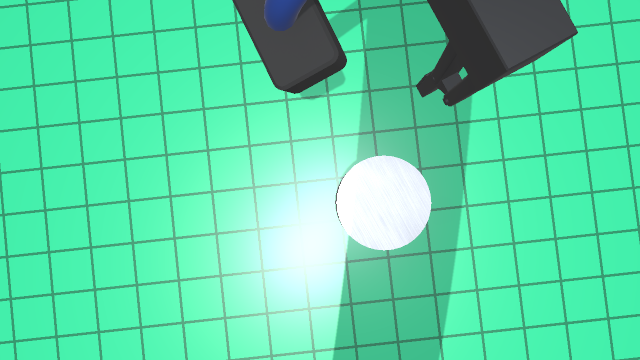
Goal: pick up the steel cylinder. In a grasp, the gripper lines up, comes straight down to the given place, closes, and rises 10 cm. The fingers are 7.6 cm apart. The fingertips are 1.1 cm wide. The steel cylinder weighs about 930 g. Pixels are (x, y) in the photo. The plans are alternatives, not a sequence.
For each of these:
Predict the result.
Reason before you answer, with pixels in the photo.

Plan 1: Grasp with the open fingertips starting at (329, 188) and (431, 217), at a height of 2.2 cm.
Way in: clear.
The fingers overlap it by 1.4 cm from their tips.
Width at the pads: 6.4 cm
Once gripped, the pads press on it head-on.
Weight: about 930 g
Center of mass: (380, 202), 0.1 cm horizontally from the middle of where it's gripped
The pads can hold that.
Answer: It's held firmly, and lifts cleanly.

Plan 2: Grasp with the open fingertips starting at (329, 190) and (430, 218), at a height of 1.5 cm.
Way in: clear.
The fingers overlap it by 2.1 cm from their tips.
Width at the pads: 6.4 cm
Once gripped, the pads press on it head-on.
Weight: about 930 g
Center of mass: (380, 202), 0.1 cm horizontally from the middle of where it's gripped
The pads can hold that.
Answer: It's held firmly, and lifts cleanly.

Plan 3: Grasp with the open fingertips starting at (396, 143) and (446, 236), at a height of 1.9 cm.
Way in: clear.
The fingers overlap it by 1.7 cm from their tips.
They meet a corner or a slope.
That's too steep for friction to hold.
Answer: It slips out as the fingers close.

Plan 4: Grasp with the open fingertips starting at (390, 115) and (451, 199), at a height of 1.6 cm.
Way in: clear.
Between the pads: nothing. They close 0.6 cm to the side of it.
Answer: The fingers miss it, and close on air.

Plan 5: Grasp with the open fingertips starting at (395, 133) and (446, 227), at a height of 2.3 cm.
Way in: clear.
The fingers overlap it by 1.3 cm from their tips.
They meet a corner or a slope.
That's too steep for friction to hold.
Answer: It slips out as the fingers close.

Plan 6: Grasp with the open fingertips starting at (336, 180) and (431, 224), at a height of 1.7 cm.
Way in: clear.
The fingers overlap it by 1.9 cm from their tips.
Width at the pads: 6.4 cm
Once gripped, the pads press on it head-on.
Weight: about 930 g
Center of mass: (380, 202), 0.1 cm horizontally from the middle of where it's gripped
The pads can hold that.
Answer: It's held firmly, and lifts cleanly.

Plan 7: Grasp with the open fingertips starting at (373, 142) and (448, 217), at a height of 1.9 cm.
Way in: clear.
The fingers overlap it by 1.7 cm from their tips.
They meet a corner or a slope.
That's too steep for friction to hold.
Answer: It slips out as the fingers close.

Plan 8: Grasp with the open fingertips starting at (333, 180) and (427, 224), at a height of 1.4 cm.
Way in: clear.
The fingers overlap it by 2.1 cm from their tips.
Width at the pads: 6.4 cm
Once gripped, the pads press on it head-on.
Weight: about 930 g
Center of mass: (380, 202), 0.1 cm horizontally from the middle of where it's gripped
The pads can hold that.
Answer: It's held firmly, and lifts cleanly.
